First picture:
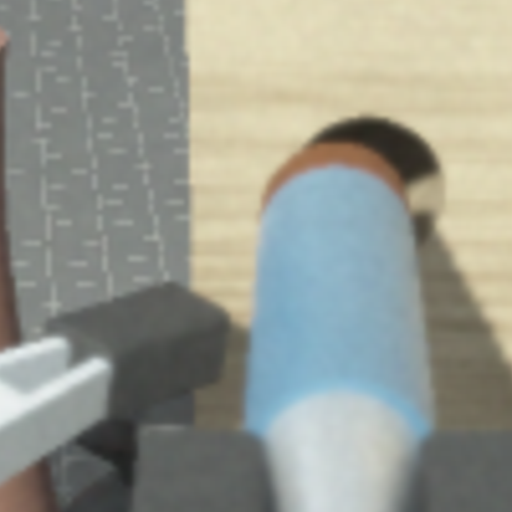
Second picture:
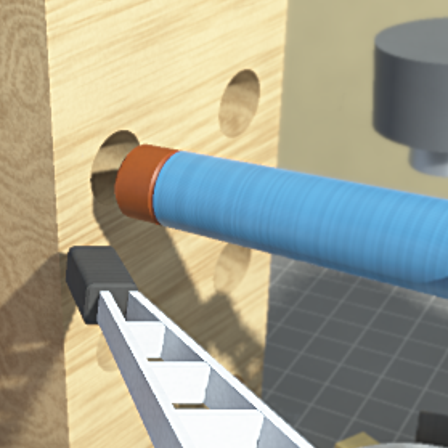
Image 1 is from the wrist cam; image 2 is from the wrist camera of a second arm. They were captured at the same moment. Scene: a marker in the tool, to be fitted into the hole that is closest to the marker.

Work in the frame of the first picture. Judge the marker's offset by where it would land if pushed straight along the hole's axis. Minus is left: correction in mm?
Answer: 2.8 mm

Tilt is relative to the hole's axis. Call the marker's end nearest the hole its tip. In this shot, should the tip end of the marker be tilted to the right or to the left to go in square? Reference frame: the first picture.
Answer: It should be tilted to the right.

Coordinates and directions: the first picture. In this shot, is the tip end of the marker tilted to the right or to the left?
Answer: It's tilted to the left.

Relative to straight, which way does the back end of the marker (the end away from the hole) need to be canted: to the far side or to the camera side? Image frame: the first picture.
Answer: Far side
